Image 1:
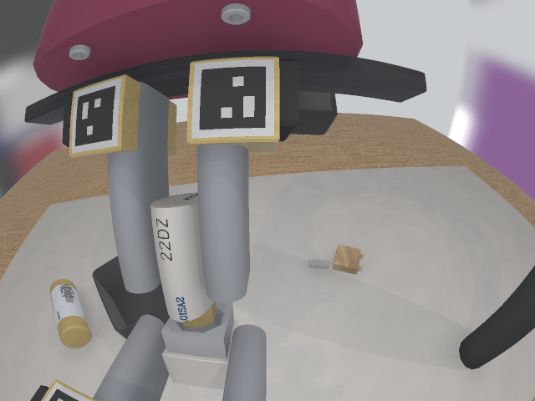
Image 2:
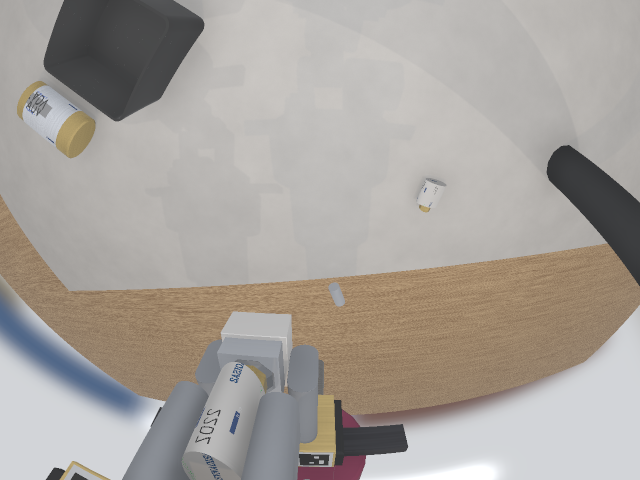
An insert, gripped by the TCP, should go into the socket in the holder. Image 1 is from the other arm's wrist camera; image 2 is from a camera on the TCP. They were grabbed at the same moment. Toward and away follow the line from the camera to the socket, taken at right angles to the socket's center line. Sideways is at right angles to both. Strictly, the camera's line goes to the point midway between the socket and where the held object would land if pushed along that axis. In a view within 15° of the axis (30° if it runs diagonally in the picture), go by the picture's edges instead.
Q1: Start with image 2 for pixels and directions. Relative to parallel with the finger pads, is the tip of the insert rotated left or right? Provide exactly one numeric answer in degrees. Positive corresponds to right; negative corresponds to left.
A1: 0

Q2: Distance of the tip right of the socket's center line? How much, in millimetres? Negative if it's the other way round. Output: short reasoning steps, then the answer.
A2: Tip at (248, 378), socket at (250, 378)
Gap along the axis ≈ 0.2 mm
Pushed straight in, it lands at (248, 378)
Its miss has a component of 2.3 px left
Scale that way ≈ 3.21 px/mm
Offset = 2.3 / 3.21 = 0.7 mm
Answer: -0.7

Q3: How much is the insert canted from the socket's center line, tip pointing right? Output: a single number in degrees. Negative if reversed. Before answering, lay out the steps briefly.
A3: Tip at (248, 378)
30 mm back along its center line: (222, 457)
If it were straight, that would be at (223, 457)
The difference has a component of 0.1 px left
At about 4.3 px/mm, that's 0.1 / 4.3 = 0.0 mm
Its back end leans asin(0.0 / 30) = 0° that way
Answer: 0
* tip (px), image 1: (197, 315)
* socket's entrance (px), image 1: (199, 316)
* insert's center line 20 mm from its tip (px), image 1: (188, 259)
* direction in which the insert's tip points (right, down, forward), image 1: [0.00, 0.98, 0.19]
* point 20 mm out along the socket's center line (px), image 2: (235, 427)
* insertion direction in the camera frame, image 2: [0.00, -0.27, 0.96]
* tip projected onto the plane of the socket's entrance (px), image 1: (197, 316)

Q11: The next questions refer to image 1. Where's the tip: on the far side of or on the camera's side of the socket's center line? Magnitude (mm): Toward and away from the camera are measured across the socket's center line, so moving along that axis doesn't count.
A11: 0.4 mm to the far side

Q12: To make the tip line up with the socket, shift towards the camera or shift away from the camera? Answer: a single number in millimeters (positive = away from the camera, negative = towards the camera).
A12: -0.4
